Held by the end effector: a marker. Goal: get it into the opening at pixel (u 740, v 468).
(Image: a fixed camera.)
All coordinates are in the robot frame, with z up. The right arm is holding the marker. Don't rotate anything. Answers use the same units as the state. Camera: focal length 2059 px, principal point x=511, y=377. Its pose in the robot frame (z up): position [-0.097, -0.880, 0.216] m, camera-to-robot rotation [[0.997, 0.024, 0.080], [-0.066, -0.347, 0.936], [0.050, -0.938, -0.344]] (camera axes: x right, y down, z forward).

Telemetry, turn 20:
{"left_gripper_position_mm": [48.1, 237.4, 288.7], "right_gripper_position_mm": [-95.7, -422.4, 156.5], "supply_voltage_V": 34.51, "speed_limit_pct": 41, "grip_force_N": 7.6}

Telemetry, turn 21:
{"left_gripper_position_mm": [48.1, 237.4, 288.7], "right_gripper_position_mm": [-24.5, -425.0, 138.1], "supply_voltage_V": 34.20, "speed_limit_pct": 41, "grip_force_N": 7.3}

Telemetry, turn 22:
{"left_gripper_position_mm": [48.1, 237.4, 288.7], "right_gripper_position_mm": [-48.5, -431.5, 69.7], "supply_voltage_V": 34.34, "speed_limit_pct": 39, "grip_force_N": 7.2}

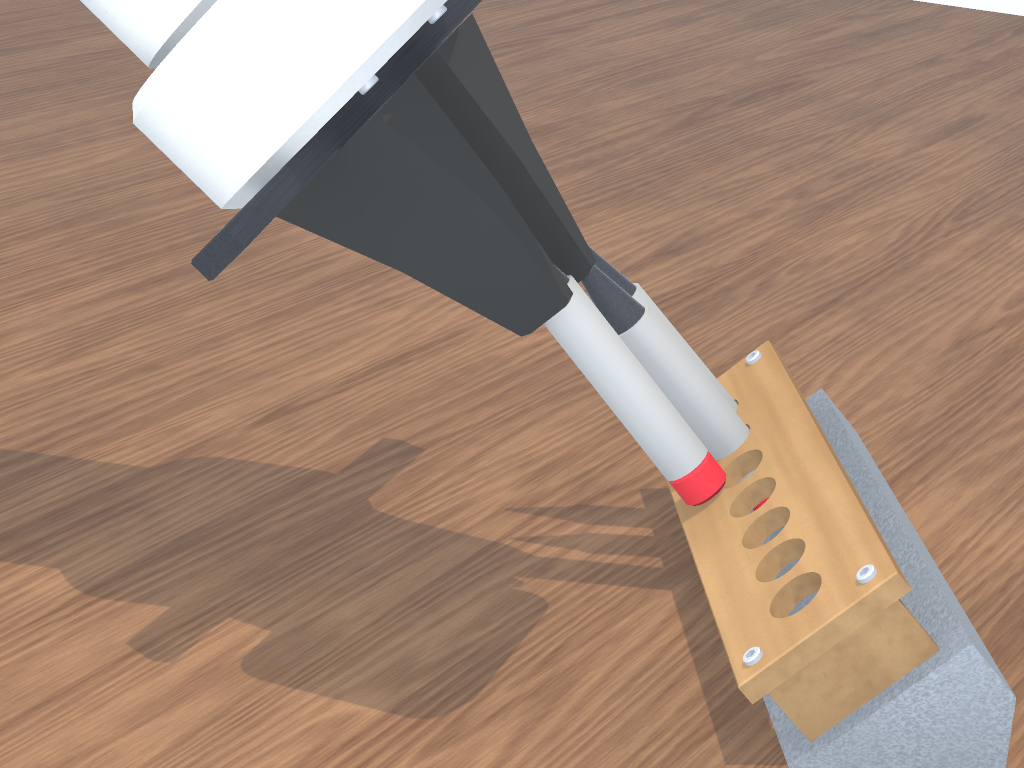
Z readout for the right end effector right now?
69.7 mm
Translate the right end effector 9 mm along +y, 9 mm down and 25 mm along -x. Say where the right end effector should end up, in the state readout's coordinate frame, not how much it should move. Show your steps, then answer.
Now at [-48.5, -431.5, 69.7]
Move by [-25.0, 9.0, -9.0]
x: -48.5 - 25.0 = -73.5
y: -431.5 + 9.0 = -422.5
z: 69.7 - 9.0 = 60.7
So: [-73.5, -422.5, 60.7]
